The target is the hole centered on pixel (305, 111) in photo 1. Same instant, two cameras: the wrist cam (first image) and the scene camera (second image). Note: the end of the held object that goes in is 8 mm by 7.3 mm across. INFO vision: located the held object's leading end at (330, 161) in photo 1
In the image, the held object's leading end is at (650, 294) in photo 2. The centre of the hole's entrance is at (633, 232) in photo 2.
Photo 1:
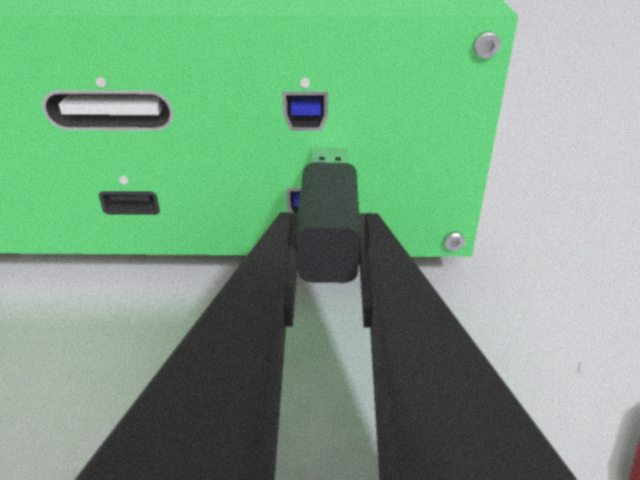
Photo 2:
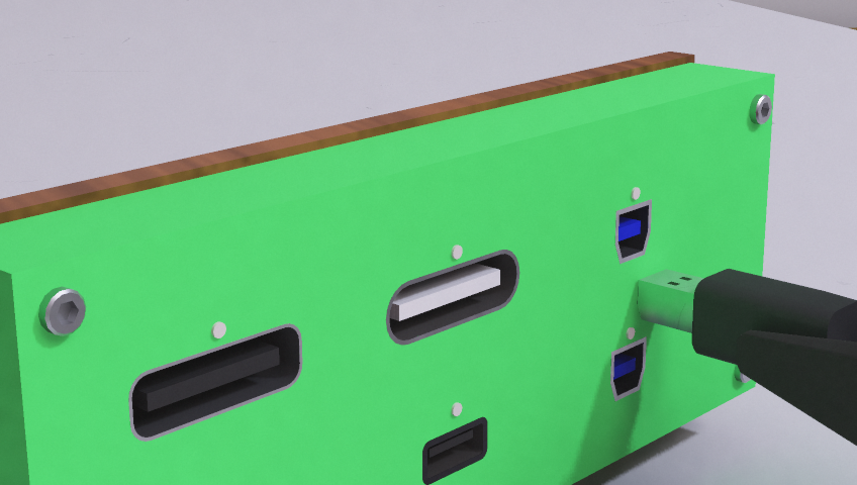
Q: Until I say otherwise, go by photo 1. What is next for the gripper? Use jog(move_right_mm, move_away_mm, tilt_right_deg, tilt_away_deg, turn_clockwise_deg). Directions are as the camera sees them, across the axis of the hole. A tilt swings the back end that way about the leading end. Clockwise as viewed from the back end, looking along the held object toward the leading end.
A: jog(-6.0, -11.9, 1, 0, 0)
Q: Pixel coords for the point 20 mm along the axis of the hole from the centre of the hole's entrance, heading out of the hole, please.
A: (301, 154)
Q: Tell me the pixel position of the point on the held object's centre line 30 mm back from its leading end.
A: (328, 237)
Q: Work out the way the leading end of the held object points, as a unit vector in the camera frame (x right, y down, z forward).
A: [0.03, -0.58, 0.81]
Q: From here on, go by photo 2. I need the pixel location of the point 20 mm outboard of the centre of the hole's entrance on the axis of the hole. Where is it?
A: (739, 256)
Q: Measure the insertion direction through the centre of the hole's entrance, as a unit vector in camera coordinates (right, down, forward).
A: [-0.73, -0.19, 0.65]
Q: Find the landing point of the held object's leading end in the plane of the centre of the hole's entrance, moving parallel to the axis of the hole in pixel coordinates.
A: (649, 294)
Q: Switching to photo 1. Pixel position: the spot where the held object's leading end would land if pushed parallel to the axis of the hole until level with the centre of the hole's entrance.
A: (330, 160)
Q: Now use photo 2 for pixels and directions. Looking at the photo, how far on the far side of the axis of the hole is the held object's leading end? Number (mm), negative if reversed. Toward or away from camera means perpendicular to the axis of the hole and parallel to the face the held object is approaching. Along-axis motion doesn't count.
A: 9.4
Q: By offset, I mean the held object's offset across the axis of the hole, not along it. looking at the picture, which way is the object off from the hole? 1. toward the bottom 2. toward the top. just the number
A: 1
